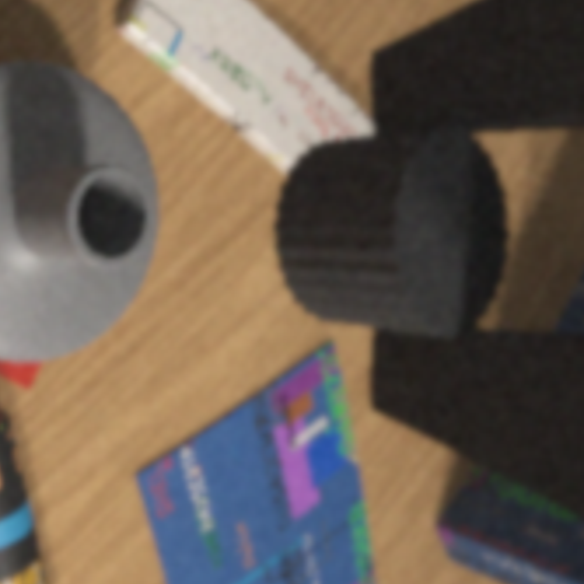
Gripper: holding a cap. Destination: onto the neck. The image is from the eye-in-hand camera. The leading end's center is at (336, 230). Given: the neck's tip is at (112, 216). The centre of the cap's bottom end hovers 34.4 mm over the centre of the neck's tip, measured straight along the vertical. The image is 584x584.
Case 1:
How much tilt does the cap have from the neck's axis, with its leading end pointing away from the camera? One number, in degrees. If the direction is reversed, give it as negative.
1
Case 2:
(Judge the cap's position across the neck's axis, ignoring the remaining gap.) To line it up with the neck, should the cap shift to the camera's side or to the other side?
the camera's side
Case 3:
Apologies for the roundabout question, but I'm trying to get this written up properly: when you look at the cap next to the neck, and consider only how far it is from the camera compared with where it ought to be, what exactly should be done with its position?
Move it closer to the camera
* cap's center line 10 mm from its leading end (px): (414, 230)
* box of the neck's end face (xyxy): [68, 164, 153, 267]
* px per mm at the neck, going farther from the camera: 6.9
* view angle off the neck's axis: 32°
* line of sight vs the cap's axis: 45°
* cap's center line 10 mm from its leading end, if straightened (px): (415, 236)
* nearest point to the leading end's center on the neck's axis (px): (304, 227)
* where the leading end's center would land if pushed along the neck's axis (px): (140, 218)
